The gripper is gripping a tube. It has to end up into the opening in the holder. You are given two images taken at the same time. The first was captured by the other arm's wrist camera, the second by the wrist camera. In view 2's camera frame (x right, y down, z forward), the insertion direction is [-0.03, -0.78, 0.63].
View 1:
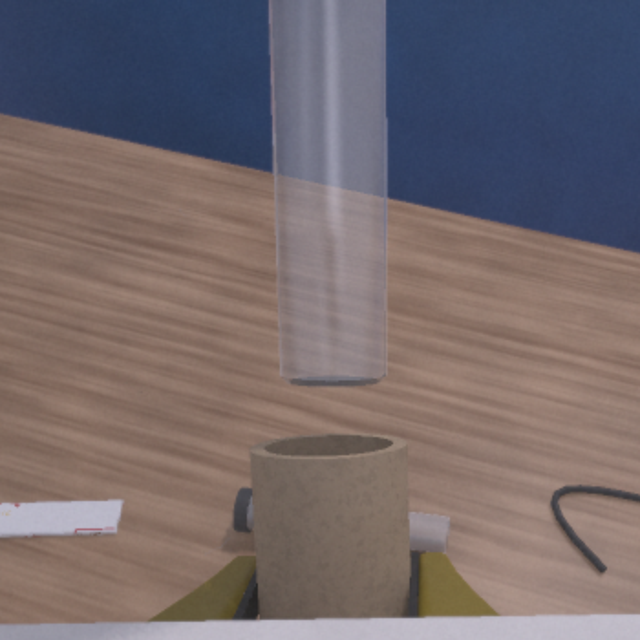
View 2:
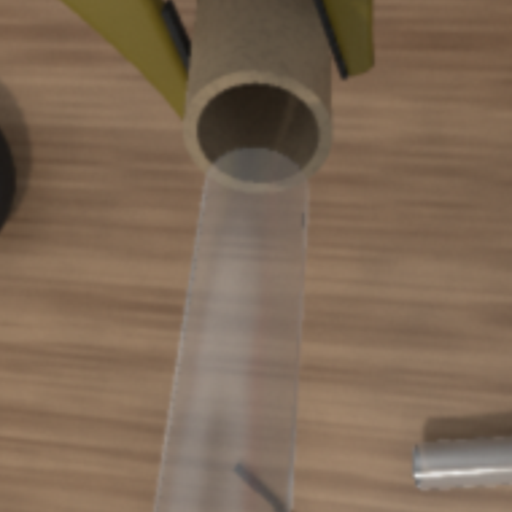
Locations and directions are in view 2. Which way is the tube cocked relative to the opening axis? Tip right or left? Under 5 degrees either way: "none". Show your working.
Tip at (257,186)
50 mm back along its center line: (231,436)
If it were straight, that would be at (246,442)
The difference has a component of 15.9 px left
At about 7.89 px/mm, that's 15.9 / 7.89 = 2.0 mm
Its back end leans asin(2.0 / 50) = 2° that way, so its tip points right
=> none

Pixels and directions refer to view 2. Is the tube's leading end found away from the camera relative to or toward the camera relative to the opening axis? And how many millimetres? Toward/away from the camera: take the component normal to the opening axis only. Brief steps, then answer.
View 2: tip at (257,186), opening at (258,135)
View 1: tip at (333,381), opening at (329,444)
Let g be the gap along the axis, d the offset away from view 2's camera, and s the offset to the right in view 2
s ≈ 0.3 mm
In view 2 it looks 7.9 mm out along the axis: 0.61 g + 0.79 d = 7.9
In view 1 it looks 9.8 mm out along the axis: 0.99 g + 0.14 d + 0.08 s = 9.8
Solving: g = 9.5 mm, d = 2.7 mm
=> away, 2.7 mm

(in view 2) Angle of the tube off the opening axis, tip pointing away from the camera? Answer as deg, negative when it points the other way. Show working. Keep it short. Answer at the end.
Tip at (257,186)
50 mm back along its center line: (231,436)
If it were straight, that would be at (246,442)
The difference has a component of 5.1 px toward the camera
At about 4.7 px/mm, that's 5.1 / 4.7 = 1.1 mm
Its back end leans asin(1.1 / 50) = 1° that way, so its tip points away from the camera
=> 1
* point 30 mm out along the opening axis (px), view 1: (321,244)
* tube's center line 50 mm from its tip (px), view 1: (328,29)
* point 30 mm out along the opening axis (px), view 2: (252,266)
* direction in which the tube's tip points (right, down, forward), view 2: [0.01, -0.76, 0.65]
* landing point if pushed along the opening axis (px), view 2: (259,148)
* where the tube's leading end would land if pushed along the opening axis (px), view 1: (336,442)

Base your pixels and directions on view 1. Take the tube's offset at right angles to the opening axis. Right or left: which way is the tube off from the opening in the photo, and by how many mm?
Right, 1.1 mm

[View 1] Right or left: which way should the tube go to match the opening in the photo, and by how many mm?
Left, 1.1 mm
